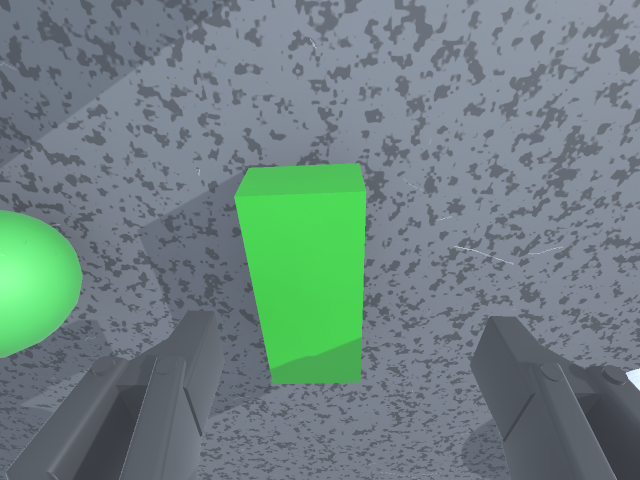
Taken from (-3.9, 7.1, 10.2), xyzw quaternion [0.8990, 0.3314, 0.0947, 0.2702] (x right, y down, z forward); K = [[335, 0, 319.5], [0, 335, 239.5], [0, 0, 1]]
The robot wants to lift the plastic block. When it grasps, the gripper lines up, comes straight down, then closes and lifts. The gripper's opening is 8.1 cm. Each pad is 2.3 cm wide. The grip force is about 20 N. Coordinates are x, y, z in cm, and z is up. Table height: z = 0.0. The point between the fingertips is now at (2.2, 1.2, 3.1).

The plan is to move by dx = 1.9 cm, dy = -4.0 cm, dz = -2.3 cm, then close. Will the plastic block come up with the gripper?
Yes

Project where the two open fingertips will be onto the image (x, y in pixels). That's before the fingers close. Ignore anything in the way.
(223, 361) and (407, 364)
